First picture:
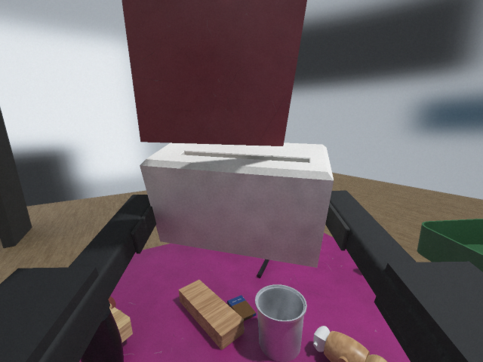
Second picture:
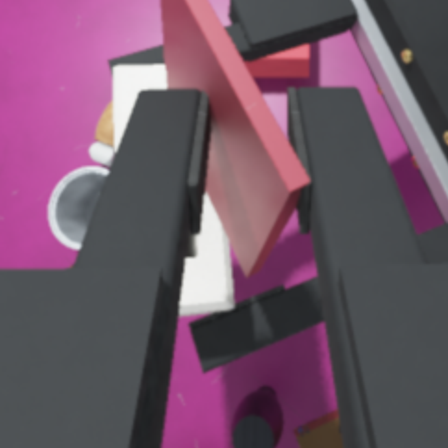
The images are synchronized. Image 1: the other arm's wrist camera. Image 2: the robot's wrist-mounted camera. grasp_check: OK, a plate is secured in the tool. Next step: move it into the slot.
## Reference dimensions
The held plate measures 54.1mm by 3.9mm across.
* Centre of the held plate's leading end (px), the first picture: (214,143)
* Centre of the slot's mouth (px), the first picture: (241,156)
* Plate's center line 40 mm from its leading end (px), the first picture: (216,16)
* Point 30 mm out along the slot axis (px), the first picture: (238,76)
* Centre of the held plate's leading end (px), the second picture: (211,187)
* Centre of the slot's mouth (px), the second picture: (185,165)
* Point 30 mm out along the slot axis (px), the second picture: (192,135)
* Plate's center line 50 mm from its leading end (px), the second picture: (218,115)
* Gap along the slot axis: 7.5 mm
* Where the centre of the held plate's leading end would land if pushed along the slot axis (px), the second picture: (208,193)
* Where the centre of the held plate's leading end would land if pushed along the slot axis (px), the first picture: (215,160)

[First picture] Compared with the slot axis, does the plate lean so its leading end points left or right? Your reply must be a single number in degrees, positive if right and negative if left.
-6

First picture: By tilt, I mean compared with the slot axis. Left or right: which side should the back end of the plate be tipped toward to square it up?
Left

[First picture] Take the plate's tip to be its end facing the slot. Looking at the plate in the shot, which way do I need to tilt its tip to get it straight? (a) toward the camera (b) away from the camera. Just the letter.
b

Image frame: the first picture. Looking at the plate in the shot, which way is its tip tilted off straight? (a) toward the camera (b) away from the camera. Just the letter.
a

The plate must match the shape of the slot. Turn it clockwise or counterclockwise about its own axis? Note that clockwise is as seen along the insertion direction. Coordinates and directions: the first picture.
Clockwise

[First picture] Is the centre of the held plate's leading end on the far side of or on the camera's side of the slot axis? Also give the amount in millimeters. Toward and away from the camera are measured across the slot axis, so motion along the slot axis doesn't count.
Camera's side, 3.5 mm

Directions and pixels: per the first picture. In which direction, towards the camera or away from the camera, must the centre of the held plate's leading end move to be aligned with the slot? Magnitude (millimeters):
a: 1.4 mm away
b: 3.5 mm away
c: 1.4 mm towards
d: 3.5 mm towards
b

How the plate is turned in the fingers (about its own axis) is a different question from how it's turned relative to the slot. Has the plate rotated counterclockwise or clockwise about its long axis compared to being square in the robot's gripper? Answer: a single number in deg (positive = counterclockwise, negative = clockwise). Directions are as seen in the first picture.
26

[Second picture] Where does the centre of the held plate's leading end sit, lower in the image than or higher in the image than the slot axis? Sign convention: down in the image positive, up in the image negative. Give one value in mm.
8.2

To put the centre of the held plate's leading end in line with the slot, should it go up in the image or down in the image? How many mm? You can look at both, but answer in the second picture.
Up, 8.2 mm
